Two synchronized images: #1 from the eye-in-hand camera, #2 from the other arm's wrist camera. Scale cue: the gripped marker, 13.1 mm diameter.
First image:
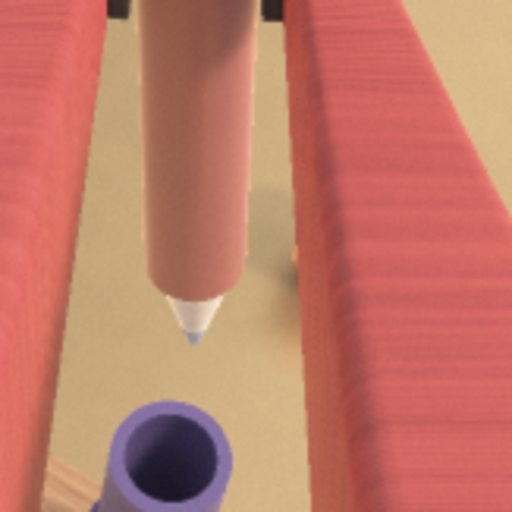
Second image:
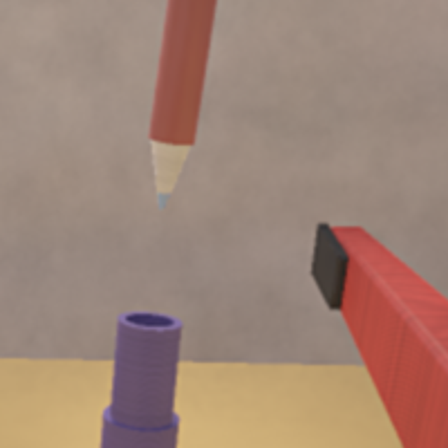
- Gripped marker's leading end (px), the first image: (194, 340)
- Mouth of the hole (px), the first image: (171, 457)
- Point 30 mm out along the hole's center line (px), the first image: (197, 351)
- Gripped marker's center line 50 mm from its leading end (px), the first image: (196, 104)
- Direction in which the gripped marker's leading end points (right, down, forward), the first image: [-0.03, 0.74, 0.67]
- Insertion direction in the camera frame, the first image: [-0.16, 0.73, 0.66]
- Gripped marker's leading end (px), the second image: (161, 208)
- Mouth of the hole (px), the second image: (149, 320)
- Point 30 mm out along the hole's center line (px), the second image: (159, 217)
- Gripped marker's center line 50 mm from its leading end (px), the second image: (188, 27)
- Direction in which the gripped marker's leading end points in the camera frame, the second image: [-0.13, 0.95, 0.29]
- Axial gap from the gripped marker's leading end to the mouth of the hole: 33 mm
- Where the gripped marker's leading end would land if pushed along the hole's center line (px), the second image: (151, 321)
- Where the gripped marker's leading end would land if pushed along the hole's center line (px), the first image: (165, 457)

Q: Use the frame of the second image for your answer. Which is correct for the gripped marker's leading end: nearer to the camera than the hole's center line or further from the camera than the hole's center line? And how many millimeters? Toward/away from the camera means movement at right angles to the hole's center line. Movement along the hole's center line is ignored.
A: Nearer, 1 mm

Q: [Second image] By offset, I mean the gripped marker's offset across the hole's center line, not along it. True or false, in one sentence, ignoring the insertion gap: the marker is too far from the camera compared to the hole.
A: False, it is not too far from the camera.

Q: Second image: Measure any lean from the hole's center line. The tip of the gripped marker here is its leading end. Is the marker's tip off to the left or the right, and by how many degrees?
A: The left, 3.2°

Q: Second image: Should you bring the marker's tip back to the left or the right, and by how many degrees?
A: The right, 3.2°

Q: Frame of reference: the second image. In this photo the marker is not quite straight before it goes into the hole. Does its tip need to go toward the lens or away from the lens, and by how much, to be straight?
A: Toward the lens, 6.6°

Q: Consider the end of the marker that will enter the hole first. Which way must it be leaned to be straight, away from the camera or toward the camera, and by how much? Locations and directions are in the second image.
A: Toward the camera, 6.6°

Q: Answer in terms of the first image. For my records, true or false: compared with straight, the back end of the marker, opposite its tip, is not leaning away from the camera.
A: True

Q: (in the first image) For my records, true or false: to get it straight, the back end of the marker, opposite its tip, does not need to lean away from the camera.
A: False
